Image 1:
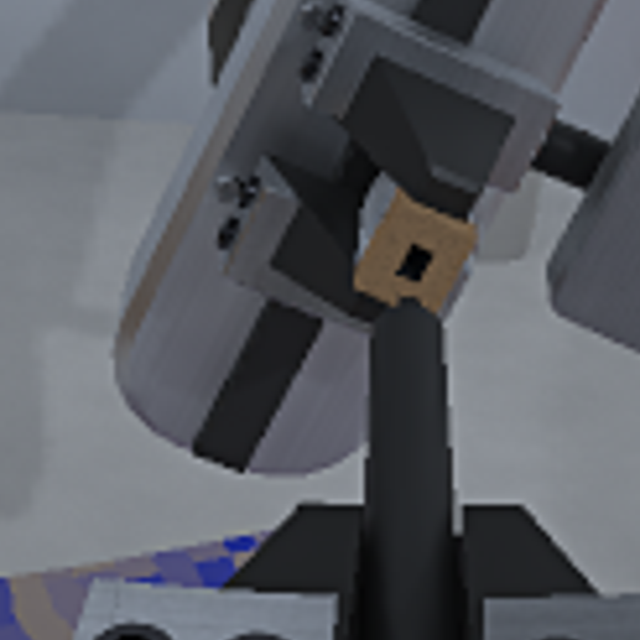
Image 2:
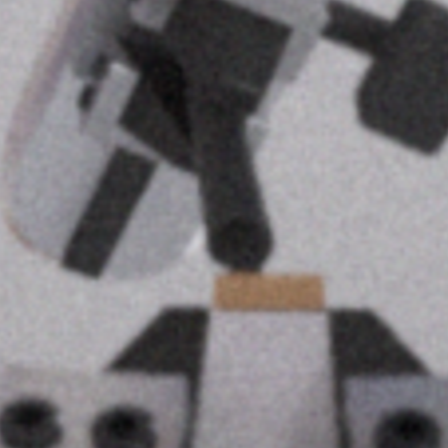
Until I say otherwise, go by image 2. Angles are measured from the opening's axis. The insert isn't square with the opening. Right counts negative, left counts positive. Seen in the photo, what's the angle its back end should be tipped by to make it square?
-8°
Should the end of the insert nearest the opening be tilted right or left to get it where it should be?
left
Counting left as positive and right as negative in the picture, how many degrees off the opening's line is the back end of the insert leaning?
8°
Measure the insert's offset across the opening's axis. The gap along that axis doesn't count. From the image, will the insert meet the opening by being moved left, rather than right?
No
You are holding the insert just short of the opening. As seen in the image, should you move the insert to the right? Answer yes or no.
Yes
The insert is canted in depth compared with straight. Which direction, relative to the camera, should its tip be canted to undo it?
Toward the camera
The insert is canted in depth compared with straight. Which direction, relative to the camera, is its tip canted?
Away from the camera
